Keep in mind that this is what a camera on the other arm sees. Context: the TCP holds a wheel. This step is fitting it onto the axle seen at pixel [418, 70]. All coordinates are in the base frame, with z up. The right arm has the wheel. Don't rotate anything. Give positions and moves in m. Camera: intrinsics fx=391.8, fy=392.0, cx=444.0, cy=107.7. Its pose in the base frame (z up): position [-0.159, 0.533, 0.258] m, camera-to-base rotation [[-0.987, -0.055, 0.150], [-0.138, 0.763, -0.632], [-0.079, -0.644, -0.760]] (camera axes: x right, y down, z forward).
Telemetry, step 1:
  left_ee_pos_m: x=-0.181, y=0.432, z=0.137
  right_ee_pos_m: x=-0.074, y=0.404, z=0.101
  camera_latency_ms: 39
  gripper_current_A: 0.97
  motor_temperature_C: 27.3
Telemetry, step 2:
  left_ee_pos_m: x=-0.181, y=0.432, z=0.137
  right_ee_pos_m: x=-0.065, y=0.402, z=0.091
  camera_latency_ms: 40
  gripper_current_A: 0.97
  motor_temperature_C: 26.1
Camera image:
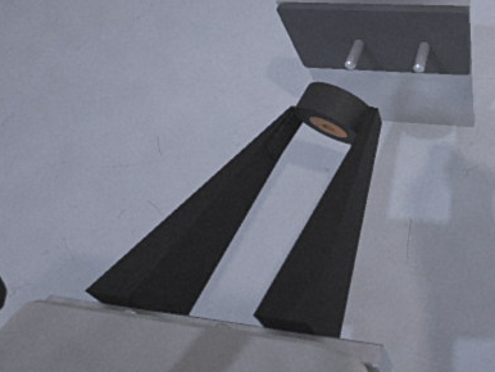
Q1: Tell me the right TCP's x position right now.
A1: -0.065
